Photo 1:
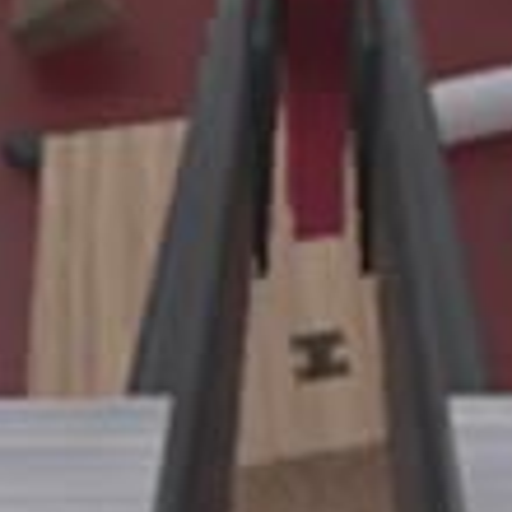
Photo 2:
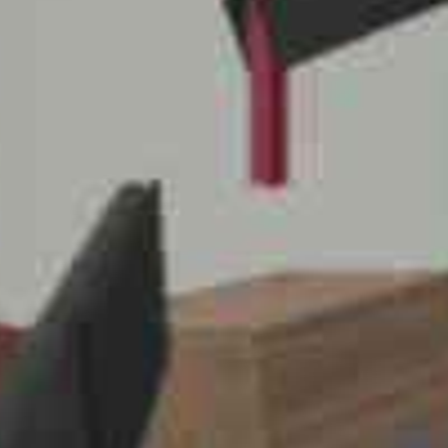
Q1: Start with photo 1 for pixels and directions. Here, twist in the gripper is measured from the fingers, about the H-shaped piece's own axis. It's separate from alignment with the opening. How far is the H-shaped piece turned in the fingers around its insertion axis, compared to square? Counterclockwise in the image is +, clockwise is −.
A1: 10°
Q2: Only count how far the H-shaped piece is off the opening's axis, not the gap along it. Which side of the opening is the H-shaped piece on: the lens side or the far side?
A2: the far side
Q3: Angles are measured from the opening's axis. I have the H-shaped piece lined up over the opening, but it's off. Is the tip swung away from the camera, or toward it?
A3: Away from the camera.
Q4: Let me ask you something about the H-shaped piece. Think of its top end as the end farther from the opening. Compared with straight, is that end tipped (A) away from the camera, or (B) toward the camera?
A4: B
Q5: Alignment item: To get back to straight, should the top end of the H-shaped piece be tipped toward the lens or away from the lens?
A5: The top end should be tipped 9° away from the lens.
